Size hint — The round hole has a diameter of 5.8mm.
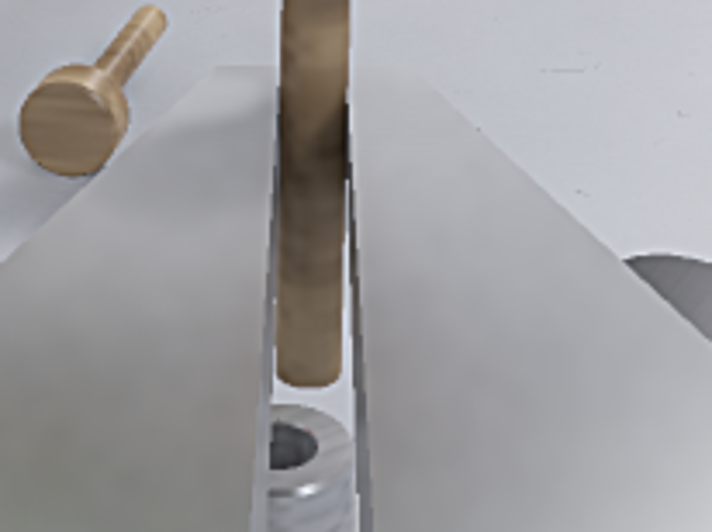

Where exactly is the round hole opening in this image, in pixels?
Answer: [277, 444]
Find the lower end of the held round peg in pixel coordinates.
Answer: [307, 370]
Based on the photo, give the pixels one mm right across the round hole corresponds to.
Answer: 13.7
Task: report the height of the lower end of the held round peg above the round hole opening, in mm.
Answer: 7 mm
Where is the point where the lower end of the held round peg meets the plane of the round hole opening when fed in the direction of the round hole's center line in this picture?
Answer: [308, 453]
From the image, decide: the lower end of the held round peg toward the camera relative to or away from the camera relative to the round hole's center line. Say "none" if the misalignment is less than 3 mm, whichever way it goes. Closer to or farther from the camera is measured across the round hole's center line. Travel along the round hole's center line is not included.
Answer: none
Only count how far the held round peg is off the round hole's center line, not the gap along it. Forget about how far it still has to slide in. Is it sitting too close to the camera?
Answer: Yes
